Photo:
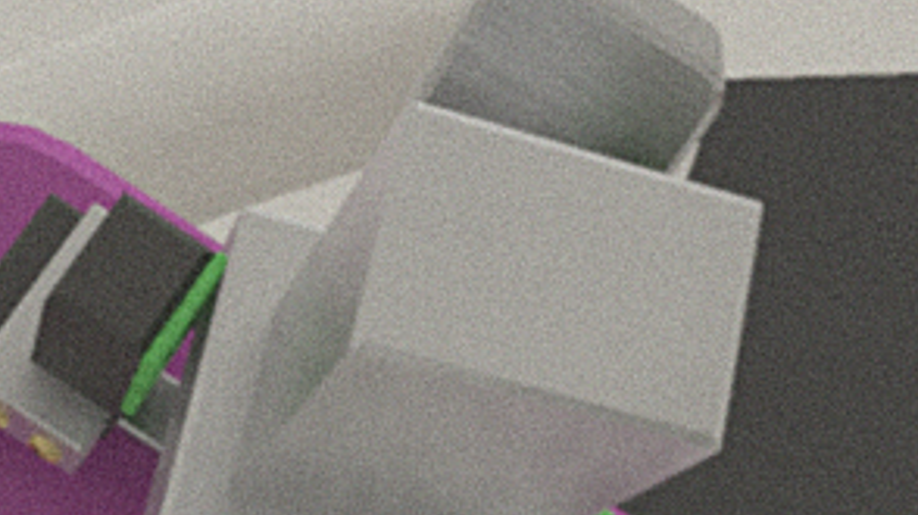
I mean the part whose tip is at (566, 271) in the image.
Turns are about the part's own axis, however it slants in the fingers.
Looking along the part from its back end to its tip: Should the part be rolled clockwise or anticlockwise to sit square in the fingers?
anticlockwise
